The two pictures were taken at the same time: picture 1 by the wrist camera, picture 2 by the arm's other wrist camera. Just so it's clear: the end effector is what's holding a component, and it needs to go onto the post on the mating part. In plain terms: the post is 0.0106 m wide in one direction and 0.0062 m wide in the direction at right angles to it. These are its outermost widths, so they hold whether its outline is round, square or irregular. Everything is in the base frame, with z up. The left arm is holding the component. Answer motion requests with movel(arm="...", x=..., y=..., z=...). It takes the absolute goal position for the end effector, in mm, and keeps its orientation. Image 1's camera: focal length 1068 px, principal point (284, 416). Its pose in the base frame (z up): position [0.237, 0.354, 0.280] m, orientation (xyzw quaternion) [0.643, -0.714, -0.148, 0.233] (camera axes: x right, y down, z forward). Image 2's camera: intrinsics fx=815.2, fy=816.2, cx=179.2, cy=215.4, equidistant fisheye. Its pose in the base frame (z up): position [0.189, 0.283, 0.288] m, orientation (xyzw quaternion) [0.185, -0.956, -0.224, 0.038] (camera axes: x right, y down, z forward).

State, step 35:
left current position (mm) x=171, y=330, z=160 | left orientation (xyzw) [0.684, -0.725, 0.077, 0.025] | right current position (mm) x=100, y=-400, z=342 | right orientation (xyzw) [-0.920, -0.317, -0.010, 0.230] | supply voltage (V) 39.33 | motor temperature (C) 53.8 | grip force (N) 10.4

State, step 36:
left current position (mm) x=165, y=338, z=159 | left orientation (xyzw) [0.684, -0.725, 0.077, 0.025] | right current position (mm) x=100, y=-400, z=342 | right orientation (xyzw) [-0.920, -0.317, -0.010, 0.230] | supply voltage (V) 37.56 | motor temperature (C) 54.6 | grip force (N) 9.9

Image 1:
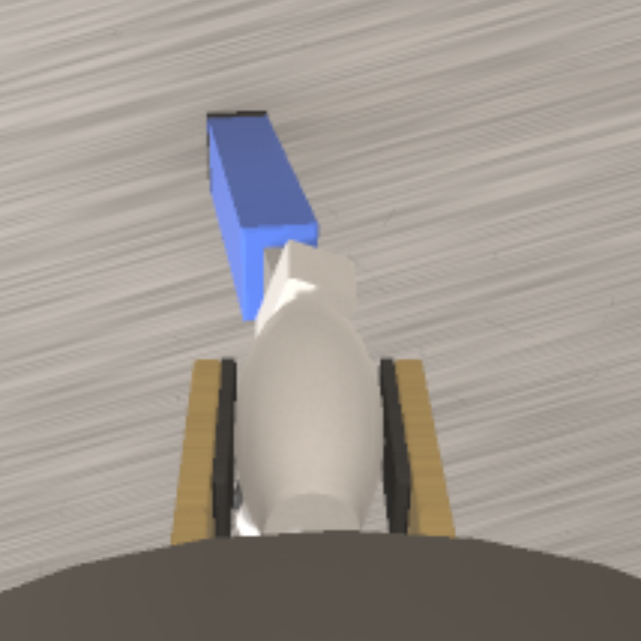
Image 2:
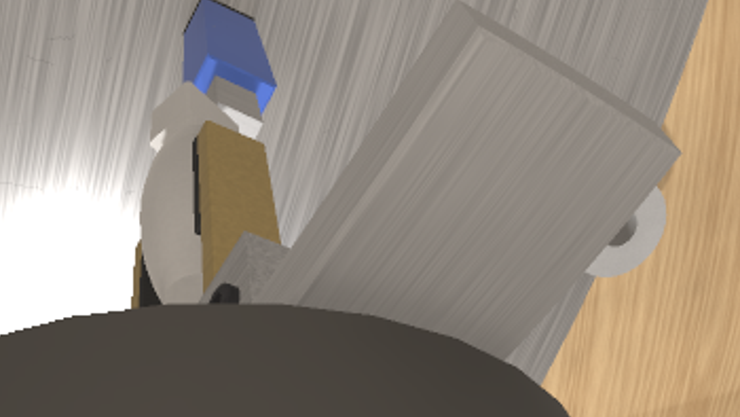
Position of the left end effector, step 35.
x=171, y=330, z=160
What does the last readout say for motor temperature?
54.6 C
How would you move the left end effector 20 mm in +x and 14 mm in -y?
movel(arm="left", x=185, y=324, z=159)
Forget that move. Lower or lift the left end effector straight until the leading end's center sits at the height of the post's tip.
movel(arm="left", x=165, y=338, z=152)
